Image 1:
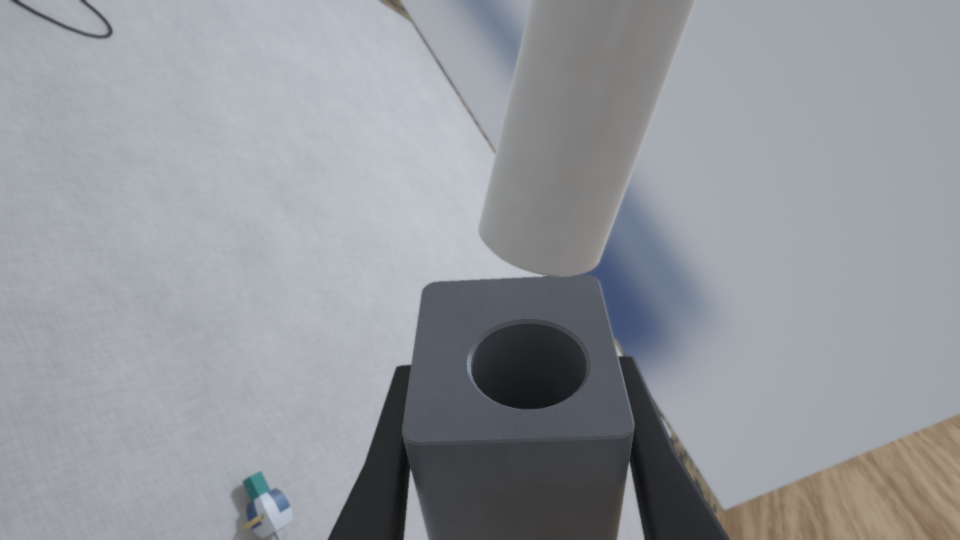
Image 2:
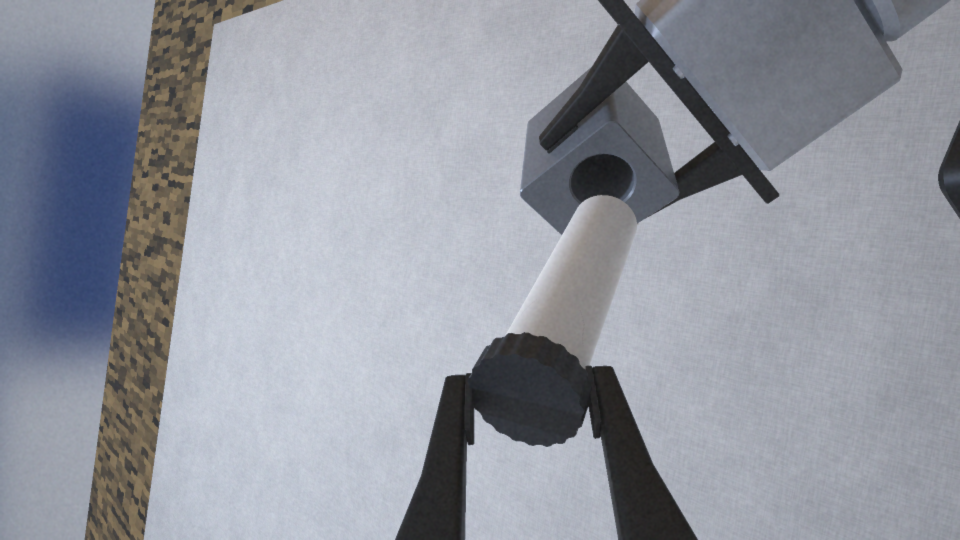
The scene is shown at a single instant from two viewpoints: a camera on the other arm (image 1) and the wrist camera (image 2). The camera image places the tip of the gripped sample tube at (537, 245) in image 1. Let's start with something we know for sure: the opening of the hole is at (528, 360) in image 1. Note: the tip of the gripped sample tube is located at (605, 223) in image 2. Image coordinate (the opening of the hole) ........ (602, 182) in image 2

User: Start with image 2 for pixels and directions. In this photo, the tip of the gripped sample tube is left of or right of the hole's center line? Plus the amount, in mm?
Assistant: left, 0.3 mm
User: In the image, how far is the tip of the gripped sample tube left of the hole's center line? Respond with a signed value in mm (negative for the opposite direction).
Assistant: 0.3
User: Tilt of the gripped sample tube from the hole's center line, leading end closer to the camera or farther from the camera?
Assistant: farther
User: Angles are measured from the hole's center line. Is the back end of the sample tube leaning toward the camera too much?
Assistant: Yes
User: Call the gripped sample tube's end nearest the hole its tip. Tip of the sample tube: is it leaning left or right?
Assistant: Right.
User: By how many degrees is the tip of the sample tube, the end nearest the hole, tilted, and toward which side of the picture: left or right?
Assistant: 14° to the right
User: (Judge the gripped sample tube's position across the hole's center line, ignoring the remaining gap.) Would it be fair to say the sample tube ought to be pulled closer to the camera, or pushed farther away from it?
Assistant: pushed
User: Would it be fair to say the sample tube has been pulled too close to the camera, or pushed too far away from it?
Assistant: pulled
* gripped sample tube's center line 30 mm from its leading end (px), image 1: (590, 68)
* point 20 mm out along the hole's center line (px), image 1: (526, 285)
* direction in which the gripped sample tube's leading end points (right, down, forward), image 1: [-0.21, 0.83, 0.51]
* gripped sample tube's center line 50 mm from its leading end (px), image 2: (567, 305)
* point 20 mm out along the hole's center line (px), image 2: (605, 212)
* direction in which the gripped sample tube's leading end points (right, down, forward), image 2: [0.37, -0.51, 0.78]
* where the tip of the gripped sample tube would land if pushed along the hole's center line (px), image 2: (601, 177)
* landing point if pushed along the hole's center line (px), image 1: (538, 364)
